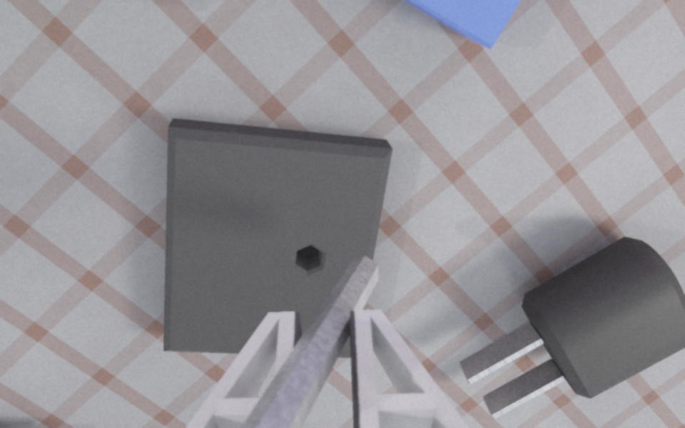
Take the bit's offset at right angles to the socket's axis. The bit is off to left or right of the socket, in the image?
Right
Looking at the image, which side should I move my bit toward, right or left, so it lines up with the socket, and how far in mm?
Left, 9.9 mm
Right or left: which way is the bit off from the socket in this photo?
It's off to the right.
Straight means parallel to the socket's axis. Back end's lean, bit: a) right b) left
b
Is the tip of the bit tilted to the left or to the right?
The tip is tilted to the right.
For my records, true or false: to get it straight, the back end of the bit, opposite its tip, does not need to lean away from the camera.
False
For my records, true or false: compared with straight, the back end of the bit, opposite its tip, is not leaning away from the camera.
True
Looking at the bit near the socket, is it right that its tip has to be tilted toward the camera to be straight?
Yes
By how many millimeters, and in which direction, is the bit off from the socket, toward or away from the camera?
3.4 mm toward the camera
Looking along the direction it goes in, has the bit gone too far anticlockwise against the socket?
Yes
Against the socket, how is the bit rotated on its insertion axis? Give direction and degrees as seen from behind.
Anticlockwise 9.5°
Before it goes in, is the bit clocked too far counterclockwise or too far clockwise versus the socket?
counterclockwise
